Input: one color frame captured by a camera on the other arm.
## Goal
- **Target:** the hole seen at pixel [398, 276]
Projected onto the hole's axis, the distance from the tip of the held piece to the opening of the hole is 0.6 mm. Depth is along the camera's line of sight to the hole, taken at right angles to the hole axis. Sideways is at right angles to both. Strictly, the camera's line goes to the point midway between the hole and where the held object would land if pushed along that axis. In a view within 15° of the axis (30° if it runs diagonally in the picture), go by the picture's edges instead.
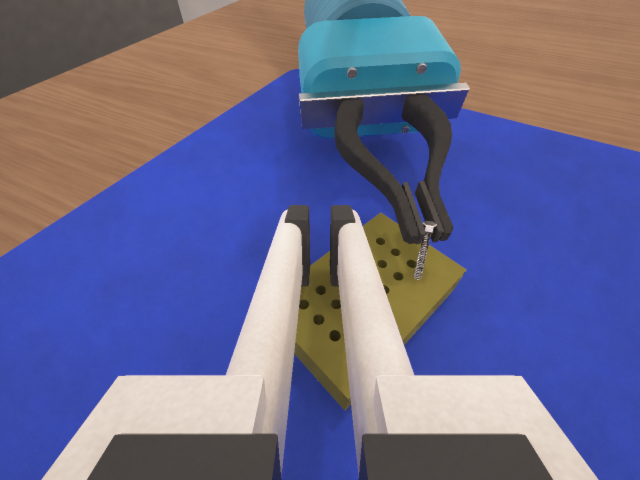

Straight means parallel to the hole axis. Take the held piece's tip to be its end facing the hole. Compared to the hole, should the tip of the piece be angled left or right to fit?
Left.
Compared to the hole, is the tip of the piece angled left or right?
Right.
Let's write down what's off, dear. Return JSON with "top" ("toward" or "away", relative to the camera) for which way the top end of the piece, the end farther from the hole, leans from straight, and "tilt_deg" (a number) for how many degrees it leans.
{"top": "away", "tilt_deg": 20.0}
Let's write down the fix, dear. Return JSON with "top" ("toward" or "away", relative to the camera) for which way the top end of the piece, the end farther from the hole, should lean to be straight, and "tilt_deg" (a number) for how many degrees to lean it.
{"top": "toward", "tilt_deg": 20.0}
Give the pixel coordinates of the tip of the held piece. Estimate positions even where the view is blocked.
(417,277)
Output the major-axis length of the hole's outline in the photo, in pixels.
11
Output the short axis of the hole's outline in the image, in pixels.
8
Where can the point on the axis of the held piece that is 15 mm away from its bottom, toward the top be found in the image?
(424,246)
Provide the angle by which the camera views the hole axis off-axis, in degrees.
35.8
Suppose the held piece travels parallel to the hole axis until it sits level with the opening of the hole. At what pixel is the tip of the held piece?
(416,278)
